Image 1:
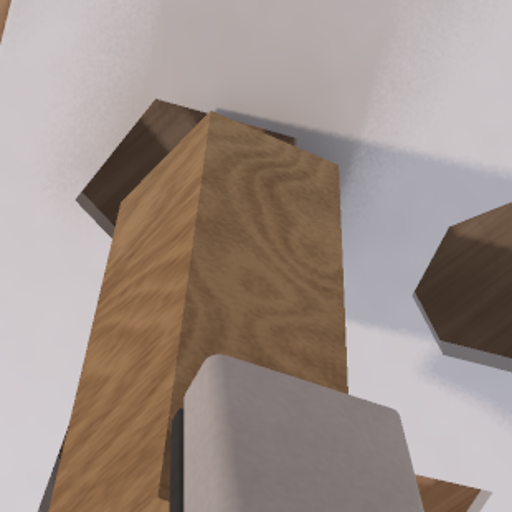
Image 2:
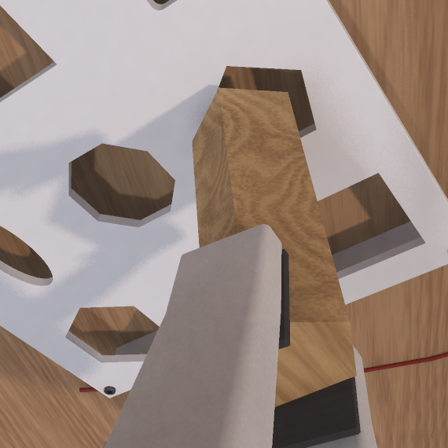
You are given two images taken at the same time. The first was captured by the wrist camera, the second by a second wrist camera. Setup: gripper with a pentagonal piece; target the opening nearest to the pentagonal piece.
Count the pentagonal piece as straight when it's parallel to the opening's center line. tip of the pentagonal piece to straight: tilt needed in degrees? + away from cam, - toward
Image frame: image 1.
-6.1°

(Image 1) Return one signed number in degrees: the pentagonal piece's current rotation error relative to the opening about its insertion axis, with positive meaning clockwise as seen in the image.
5.2

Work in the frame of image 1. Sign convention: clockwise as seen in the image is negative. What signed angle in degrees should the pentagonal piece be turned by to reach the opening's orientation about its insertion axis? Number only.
5.2

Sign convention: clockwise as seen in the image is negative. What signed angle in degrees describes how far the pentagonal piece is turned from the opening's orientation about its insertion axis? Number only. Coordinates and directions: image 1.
-5.2

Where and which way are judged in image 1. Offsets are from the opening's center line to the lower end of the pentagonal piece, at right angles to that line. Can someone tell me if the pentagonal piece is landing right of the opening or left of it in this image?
It's landing right of it.

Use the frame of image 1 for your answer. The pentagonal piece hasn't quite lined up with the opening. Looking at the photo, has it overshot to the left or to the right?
It has overshot to the right.

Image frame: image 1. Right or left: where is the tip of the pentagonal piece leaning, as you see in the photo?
right

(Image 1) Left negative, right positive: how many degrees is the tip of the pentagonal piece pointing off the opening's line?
3.8°

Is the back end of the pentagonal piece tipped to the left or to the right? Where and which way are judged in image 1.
left

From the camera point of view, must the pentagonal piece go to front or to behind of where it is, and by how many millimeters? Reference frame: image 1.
To front, 0.6 mm
